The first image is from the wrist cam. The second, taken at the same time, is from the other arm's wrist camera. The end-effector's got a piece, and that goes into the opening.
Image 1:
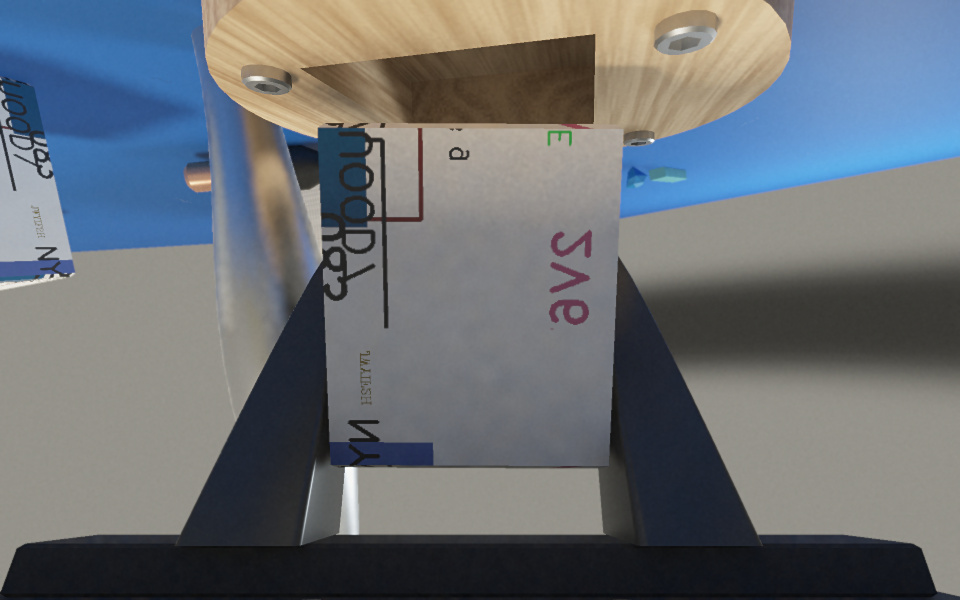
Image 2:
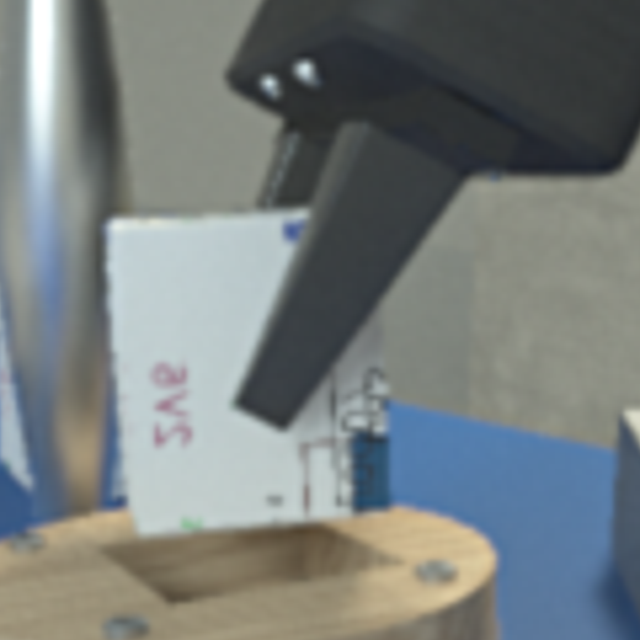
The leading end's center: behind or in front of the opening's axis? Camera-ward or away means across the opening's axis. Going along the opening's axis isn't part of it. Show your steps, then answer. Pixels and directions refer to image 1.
Image 1: leading end at x=472, y=153, opening at x=474, y=102
Image 2: leading end at x=248, y=500, opening at x=243, y=554
Let g be the gap along the axis, d the offset away from image 1's camera, and s the offset to the right in image 1
s ≈ -0.4 mm
In image 1 it looks 8.5 mm out along the axis: 0.95 g + 0.3 d = 8.5
In image 2 it looks 1.3 mm across the axis (right is positive): -0.99 d + 0.12 s = 1.3
Solving: g = 9.4 mm, d = -1.4 mm
Final answer: In front
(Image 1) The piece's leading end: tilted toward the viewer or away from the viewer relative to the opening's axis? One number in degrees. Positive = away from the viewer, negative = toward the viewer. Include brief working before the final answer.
If it were straight, the piece would be seen about 78° from end-on
It's seen about 79° from end-on
Its tail end leans 79 - 78 = 1° away from the viewer, so its leading end points toward the viewer
Final answer: -1
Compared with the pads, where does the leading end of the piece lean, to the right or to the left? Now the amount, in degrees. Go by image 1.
0 degrees
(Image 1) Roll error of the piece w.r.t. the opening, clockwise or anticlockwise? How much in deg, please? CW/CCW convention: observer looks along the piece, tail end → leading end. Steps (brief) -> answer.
Across its leading end, its midline runs from x=363, y=153 to x=581, y=154
Matched to the opening, that would run from x=373, y=158 to x=584, y=148
So it's rolled about 14° clockwise
Final answer: Clockwise, 14 degrees
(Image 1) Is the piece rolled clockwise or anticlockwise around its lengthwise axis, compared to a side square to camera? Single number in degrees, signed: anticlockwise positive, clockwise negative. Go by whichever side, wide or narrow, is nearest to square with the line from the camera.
1
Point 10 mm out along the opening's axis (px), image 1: x=474, y=159
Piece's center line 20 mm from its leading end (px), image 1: x=472, y=264
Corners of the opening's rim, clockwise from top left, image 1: x=299, y=68, x=595, y=33, x=593, y=125, x=412, y=137
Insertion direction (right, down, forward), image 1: [0.00, -0.99, -0.12]
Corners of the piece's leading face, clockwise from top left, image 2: x=127, y=487, x=335, y=468, x=385, y=515, x=143, y=537
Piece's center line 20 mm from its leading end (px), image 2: x=241, y=386
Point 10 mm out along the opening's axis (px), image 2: x=240, y=497
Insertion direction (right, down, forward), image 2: [0.05, 0.99, 0.11]
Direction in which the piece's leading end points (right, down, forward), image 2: [0.06, 0.99, 0.10]
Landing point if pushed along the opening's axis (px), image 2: x=250, y=552
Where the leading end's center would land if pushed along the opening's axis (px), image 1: x=472, y=99
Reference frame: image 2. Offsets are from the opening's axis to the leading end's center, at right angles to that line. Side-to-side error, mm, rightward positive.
1.3 mm
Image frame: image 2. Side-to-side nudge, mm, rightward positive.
-1.3 mm
